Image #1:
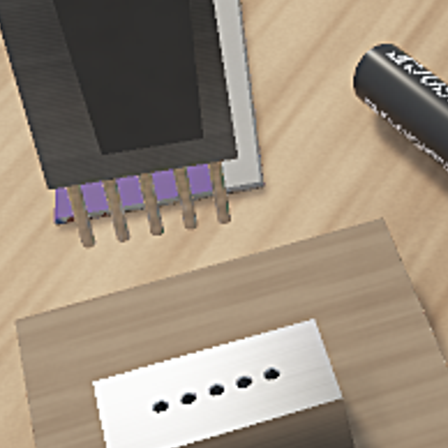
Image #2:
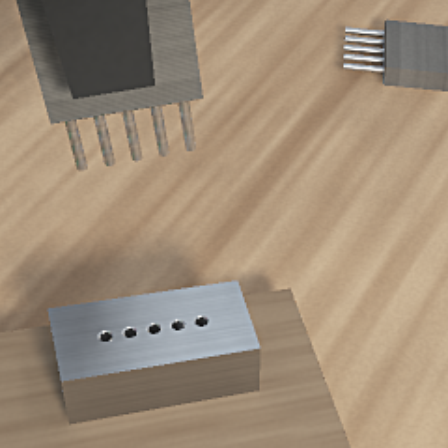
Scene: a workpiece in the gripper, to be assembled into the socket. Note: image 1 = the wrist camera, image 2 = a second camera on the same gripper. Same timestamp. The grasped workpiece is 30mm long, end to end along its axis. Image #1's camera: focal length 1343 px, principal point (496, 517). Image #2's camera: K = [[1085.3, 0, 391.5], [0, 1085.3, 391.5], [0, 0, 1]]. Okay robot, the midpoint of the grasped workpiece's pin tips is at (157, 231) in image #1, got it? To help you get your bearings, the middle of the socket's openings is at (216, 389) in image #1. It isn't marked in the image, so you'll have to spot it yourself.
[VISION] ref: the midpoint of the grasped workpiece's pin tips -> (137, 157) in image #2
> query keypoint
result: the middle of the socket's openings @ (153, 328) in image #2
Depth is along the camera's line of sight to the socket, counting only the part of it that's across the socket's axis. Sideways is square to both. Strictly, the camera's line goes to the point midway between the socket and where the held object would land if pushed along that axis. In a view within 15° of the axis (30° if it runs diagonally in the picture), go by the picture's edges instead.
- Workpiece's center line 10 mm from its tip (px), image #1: (139, 151)
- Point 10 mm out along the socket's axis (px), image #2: (150, 279)
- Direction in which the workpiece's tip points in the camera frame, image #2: [-0.02, 0.62, 0.78]
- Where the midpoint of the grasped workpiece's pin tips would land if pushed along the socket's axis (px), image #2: (149, 310)
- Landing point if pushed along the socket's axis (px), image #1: (221, 411)
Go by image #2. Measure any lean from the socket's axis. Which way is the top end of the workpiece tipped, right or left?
It's tipped left.
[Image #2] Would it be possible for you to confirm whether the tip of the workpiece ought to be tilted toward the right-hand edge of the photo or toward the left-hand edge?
It ought to be tilted toward the left-hand edge.
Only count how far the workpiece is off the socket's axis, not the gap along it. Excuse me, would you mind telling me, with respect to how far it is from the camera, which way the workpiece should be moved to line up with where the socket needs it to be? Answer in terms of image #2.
Nearer the camera
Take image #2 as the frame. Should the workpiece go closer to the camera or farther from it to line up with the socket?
Closer
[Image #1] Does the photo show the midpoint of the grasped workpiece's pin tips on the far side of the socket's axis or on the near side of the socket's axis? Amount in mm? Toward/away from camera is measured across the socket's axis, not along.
Near side, 4 mm
